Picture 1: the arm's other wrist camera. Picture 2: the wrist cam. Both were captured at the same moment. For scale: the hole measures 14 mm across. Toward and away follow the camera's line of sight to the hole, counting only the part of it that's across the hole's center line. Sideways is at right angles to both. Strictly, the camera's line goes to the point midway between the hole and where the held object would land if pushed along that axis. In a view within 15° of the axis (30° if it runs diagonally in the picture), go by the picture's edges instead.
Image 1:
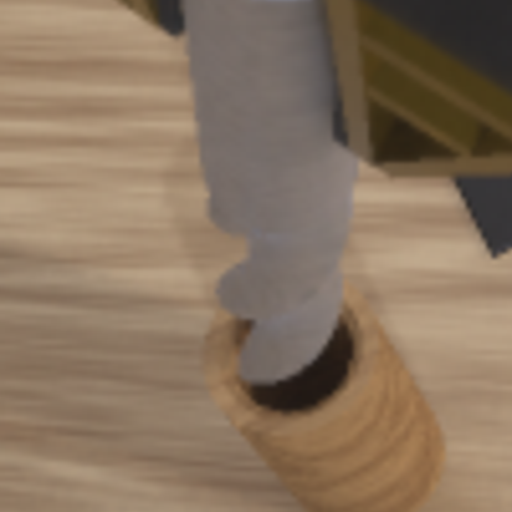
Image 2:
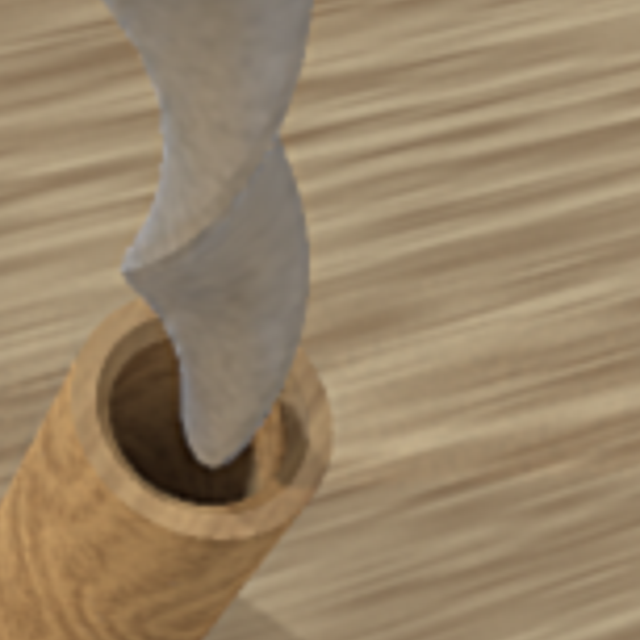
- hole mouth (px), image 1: [289, 349]
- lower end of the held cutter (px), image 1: [279, 336]
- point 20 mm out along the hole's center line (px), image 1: [240, 279]
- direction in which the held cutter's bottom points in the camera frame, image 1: [-0.02, 0.27, 0.96]
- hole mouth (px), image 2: [204, 413]
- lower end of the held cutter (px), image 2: [221, 388]
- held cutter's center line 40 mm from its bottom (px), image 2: [205, 65]
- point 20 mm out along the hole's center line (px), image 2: [288, 280]
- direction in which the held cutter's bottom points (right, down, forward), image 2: [0.00, 0.33, 0.94]
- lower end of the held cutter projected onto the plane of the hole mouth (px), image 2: [206, 413]
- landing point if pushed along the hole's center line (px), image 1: [288, 349]
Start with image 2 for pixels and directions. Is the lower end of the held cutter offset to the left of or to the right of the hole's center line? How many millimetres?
right, 0.1 mm
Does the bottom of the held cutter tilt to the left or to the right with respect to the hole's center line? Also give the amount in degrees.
right, 16°
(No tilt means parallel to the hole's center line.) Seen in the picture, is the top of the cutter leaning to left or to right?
left
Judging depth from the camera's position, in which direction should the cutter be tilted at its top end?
Away from the camera's position
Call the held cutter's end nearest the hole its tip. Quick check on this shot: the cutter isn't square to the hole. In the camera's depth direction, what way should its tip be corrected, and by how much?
Toward the camera, 9°
